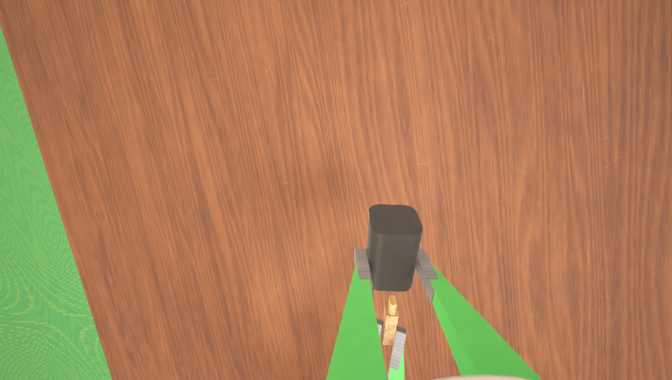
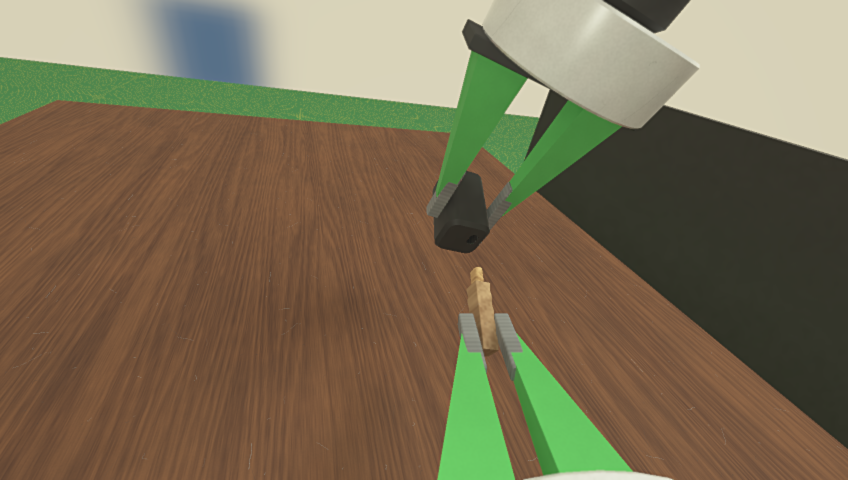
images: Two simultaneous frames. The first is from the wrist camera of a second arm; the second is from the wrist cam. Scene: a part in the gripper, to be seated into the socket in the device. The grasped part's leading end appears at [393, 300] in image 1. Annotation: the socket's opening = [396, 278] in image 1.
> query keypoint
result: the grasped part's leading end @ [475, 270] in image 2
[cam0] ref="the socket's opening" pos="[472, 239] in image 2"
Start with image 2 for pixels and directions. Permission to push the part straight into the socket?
Yes. It's lined up and straight, so push it straight in.
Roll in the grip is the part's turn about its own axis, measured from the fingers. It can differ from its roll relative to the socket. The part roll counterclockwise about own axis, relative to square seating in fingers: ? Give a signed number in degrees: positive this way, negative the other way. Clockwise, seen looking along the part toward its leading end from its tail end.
-19
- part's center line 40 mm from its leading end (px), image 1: [387, 333]
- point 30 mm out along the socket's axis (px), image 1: [392, 306]
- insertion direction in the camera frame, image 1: [-0.01, -0.87, -0.49]
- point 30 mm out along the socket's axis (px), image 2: [477, 282]
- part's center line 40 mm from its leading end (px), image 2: [484, 338]
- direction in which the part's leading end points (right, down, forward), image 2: [-0.01, -0.80, 0.59]
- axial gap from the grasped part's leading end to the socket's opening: 22.6 mm
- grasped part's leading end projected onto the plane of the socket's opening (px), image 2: [472, 239]
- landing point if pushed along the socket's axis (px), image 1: [396, 278]
